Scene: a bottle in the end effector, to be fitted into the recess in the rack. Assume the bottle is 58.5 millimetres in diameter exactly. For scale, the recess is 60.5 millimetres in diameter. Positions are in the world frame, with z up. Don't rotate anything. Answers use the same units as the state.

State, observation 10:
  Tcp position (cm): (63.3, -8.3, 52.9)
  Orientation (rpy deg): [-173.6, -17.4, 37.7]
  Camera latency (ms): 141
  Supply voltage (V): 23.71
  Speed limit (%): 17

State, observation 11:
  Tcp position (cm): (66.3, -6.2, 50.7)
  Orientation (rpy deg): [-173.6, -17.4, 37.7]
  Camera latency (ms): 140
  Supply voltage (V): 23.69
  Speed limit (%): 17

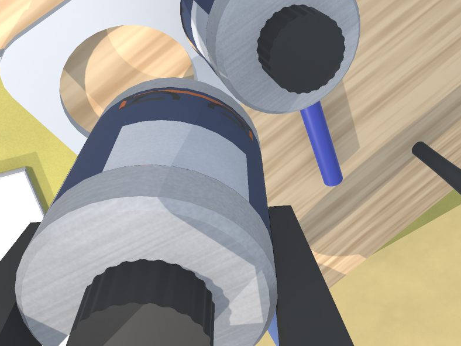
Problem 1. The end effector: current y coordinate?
-6.2 cm
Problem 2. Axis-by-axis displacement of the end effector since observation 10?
(3.0, 2.1, -2.2)
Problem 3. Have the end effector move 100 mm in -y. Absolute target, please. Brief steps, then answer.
Now at (66.3, -6.2, 50.7)
Move by (0.0, -10.0, 0.0)
x: 66.3 + 0.0 = 66.3
y: -6.2 - 10.0 = -16.2
z: 50.7 + 0.0 = 50.7
Final answer: (66.3, -16.2, 50.7)
